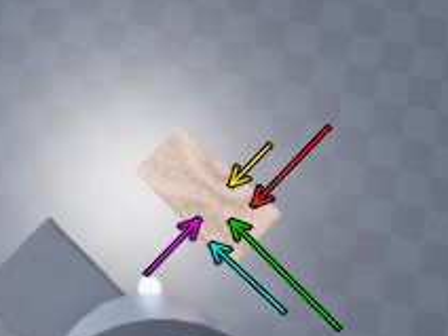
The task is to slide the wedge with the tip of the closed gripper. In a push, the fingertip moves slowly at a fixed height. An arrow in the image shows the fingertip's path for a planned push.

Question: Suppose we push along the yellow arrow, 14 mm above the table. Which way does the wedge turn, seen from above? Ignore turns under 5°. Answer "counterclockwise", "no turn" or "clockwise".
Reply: no turn
